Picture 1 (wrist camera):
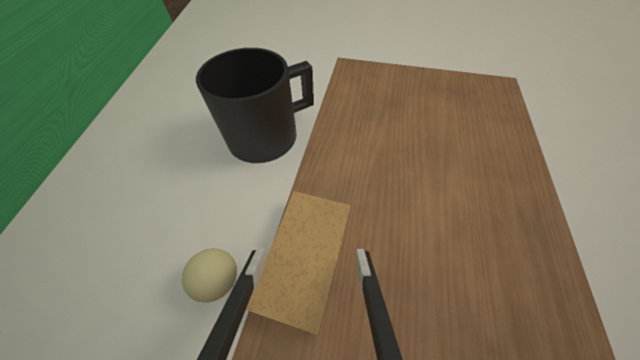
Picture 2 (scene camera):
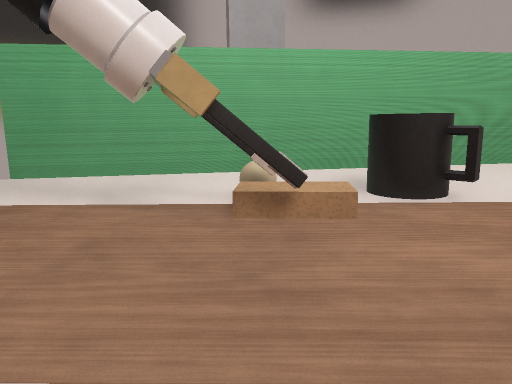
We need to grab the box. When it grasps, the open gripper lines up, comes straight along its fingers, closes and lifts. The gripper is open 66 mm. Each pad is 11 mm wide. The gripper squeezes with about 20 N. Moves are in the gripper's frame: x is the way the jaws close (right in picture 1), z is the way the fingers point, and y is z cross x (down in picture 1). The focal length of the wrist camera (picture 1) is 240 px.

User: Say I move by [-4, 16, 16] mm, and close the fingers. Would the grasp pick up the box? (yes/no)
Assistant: no

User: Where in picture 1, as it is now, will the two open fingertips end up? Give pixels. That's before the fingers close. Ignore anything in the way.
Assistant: [266, 261] and [347, 262]

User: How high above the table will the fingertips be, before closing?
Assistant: 10 mm

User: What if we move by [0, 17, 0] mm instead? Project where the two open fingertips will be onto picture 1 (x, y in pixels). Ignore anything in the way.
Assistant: [266, 276] and [355, 276]

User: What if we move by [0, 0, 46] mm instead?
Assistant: [276, 226] and [349, 227]

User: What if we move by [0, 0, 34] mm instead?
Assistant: [274, 233] and [350, 234]

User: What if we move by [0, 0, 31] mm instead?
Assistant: [273, 234] and [351, 235]

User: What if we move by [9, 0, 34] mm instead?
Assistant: [284, 233] and [361, 233]

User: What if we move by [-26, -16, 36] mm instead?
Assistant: [243, 214] and [320, 215]
